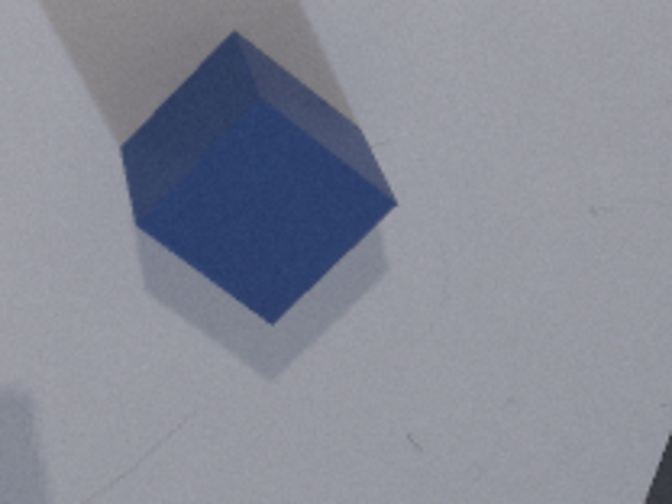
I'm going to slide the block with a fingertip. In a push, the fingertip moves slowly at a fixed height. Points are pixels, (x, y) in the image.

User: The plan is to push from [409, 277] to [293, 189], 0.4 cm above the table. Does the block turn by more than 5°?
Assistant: No
